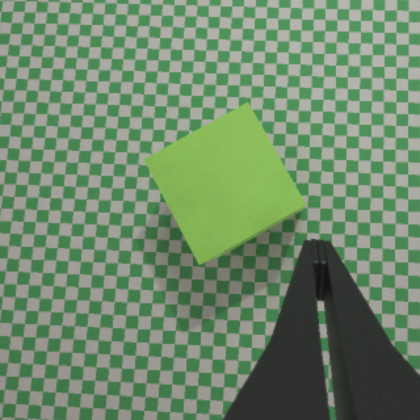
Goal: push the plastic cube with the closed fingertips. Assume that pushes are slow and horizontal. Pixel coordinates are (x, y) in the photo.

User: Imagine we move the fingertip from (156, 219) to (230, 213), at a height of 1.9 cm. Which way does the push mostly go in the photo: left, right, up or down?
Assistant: right

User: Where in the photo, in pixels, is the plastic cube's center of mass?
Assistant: (232, 188)

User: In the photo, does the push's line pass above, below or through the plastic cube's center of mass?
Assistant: Below it

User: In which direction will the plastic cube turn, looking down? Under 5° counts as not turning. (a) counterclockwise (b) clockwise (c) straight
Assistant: a
